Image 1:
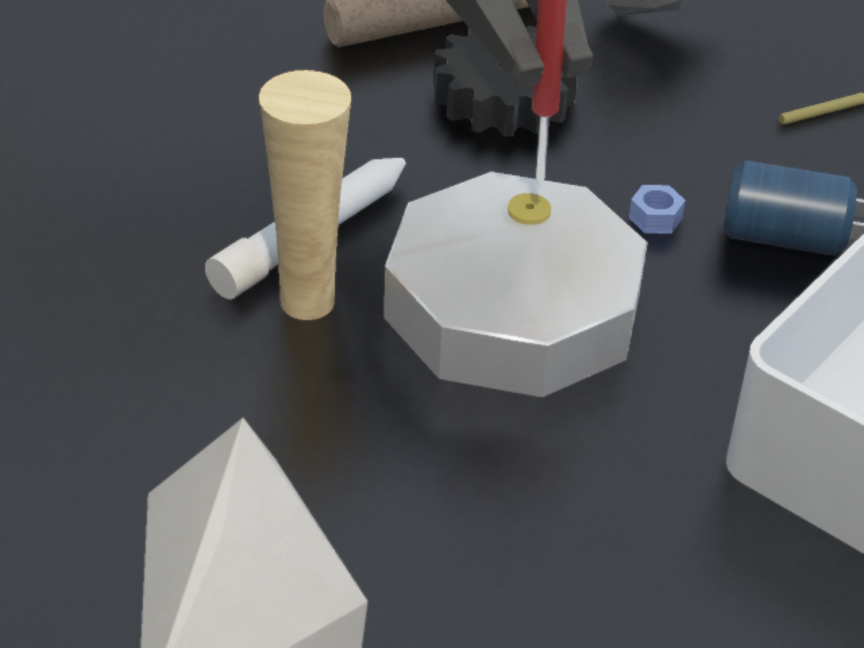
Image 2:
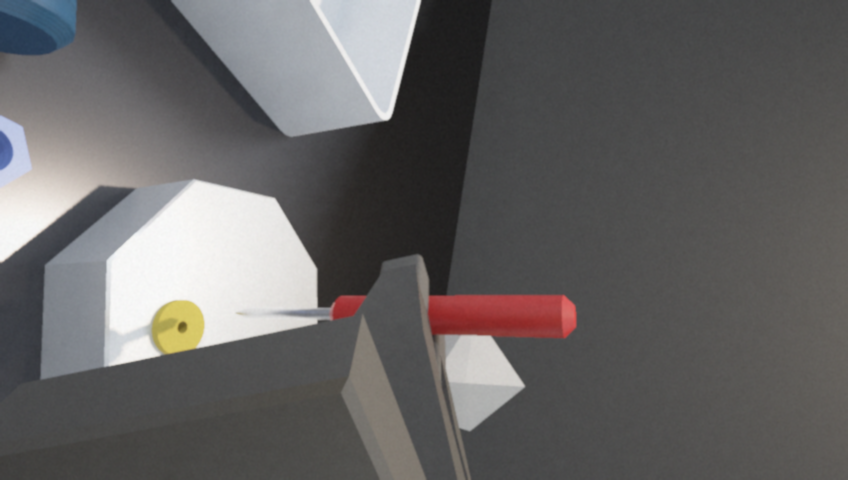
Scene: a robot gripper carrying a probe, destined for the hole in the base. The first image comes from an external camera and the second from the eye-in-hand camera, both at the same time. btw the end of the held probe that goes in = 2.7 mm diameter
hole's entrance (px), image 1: (529, 206)
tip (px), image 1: (539, 186)
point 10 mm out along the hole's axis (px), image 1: (531, 182)
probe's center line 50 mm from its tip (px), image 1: (548, 56)
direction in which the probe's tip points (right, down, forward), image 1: [-0.01, 0.72, 0.69]
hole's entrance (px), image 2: (182, 327)
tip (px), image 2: (235, 312)
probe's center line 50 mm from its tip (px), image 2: (417, 314)
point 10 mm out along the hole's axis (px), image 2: (212, 327)
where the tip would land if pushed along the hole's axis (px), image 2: (198, 313)
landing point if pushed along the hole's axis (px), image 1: (536, 217)
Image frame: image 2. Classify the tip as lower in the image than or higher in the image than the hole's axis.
higher
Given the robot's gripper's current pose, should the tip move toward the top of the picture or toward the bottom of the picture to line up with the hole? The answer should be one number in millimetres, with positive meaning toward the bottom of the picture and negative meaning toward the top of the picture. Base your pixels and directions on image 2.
3.5
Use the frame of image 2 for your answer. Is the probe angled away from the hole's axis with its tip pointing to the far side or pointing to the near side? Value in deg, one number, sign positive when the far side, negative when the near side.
-1.4
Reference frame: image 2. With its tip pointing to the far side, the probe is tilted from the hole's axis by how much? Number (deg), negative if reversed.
-1.4
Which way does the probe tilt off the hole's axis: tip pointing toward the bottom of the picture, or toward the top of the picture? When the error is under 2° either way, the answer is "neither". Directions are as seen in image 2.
neither
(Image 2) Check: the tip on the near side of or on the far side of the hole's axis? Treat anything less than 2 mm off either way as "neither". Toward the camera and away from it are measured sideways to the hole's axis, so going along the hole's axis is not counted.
far side
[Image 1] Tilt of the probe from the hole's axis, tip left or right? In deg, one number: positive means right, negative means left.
1.4
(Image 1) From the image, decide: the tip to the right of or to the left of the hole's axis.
right
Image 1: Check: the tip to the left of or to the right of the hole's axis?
right
